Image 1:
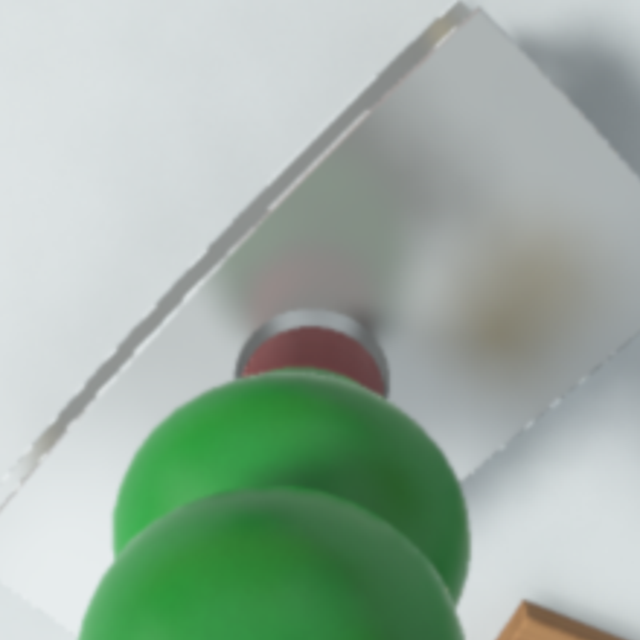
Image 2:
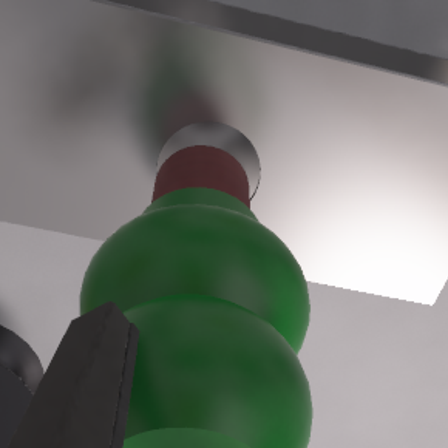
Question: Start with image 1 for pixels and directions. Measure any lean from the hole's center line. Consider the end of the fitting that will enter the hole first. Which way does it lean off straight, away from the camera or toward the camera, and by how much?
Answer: Away from the camera, 1.9°

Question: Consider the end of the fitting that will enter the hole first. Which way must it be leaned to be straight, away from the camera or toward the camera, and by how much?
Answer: Toward the camera, 1.9°

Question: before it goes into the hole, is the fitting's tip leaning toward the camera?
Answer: no

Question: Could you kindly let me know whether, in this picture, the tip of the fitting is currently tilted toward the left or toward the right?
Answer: The tip is tilted toward the right.

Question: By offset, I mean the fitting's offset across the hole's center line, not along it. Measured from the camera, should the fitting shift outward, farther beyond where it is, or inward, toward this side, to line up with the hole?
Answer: Outward
